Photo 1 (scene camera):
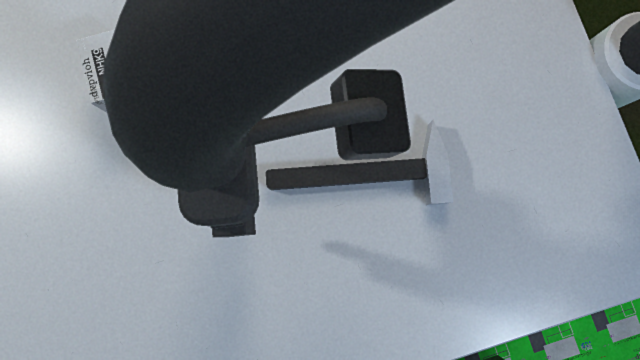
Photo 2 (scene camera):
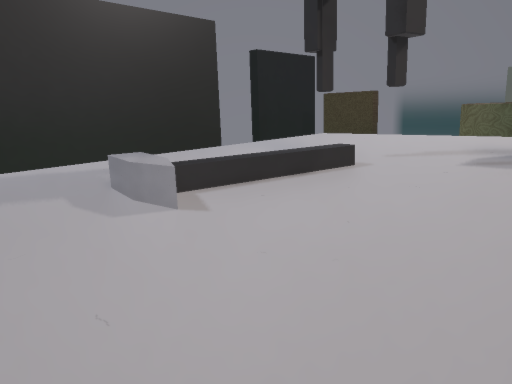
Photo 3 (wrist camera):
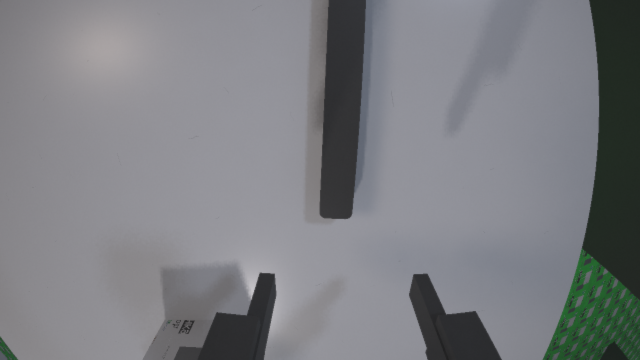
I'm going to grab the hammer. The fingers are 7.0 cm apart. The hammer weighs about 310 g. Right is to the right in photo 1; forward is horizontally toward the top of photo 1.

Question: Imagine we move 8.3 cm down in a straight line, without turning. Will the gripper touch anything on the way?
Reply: Yes
